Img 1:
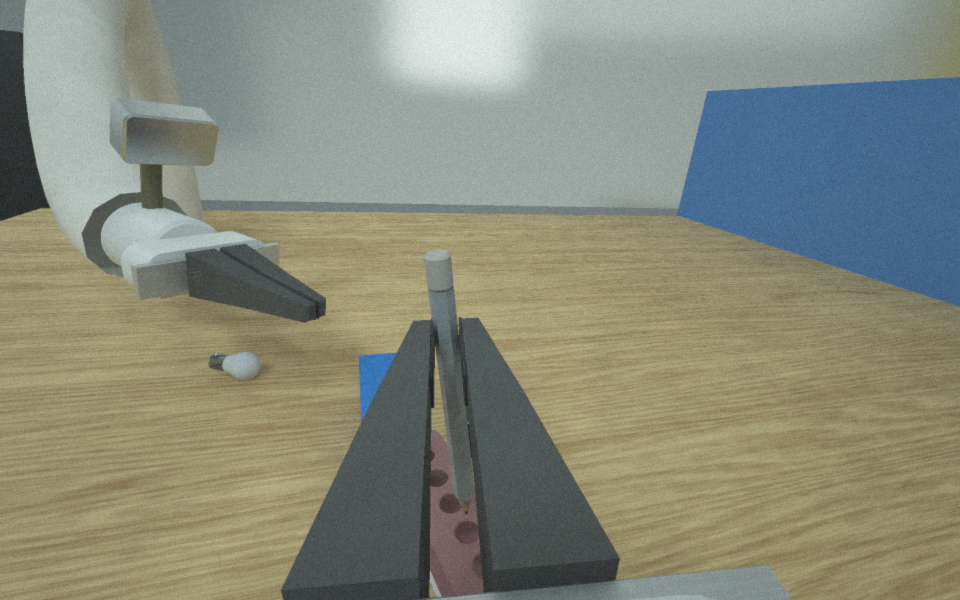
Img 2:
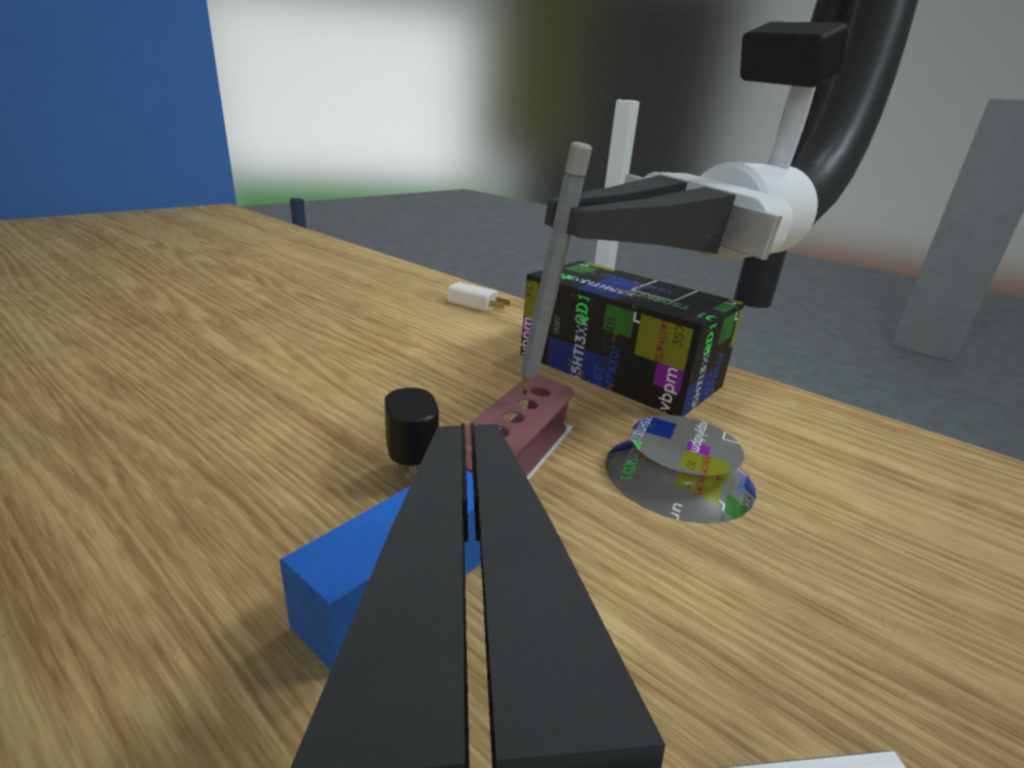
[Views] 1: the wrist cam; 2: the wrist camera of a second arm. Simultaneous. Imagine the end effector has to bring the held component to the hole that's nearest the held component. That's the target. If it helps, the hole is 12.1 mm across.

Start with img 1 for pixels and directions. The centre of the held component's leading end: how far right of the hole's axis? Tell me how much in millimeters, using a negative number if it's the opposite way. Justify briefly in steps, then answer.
Leading end at (466, 513), hole at (467, 531)
Gap along the axis ≈ 6.9 mm
Pushed straight in, it lands at (466, 523)
Its miss has a component of 0.6 px left
Scale that way ≈ 2.05 px/mm
Offset = 0.6 / 2.05 = 0.3 mm
So: -0.3
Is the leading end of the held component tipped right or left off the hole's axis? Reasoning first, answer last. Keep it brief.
Leading end at (466, 513)
50 mm back along its center line: (457, 435)
If it were straight, that would be at (464, 434)
The difference has a component of 7.3 px left
At about 2.28 px/mm, that's 7.3 / 2.28 = 3.2 mm
Its rear end leans asin(3.2 / 50) = 4° that way, so its leading end points right
So: right
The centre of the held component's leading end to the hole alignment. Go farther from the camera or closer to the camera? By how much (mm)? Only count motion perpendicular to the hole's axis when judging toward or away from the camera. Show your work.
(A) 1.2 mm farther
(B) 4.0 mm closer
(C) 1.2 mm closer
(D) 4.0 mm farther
Img 1: leading end at (466, 513), hole at (467, 531)
Img 2: leading end at (524, 394), hole at (527, 403)
Let g be the gap along the axis, d the offset away from img 1's camera, and s the offset to the right in img 1
s ≈ -0.3 mm
In img 1 it looks 7.3 mm out along the axis: 0.59 g + 0.81 d = 7.3
In img 2 it looks 4.5 mm out along the axis: 0.87 g - 0.34 d + 0.37 s = 4.5
Solving: g = 6.9 mm, d = 4.0 mm
So: B
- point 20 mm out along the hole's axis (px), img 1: (467, 501)
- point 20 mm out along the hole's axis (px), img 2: (533, 372)
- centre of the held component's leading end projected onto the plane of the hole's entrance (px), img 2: (522, 404)
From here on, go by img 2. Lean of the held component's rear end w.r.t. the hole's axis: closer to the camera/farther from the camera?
closer
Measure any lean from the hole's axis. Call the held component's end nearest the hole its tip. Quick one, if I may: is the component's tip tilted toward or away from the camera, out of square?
Away
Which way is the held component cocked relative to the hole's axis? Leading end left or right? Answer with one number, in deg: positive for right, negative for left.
-3
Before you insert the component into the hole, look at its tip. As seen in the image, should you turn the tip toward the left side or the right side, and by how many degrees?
The right side, 3 degrees
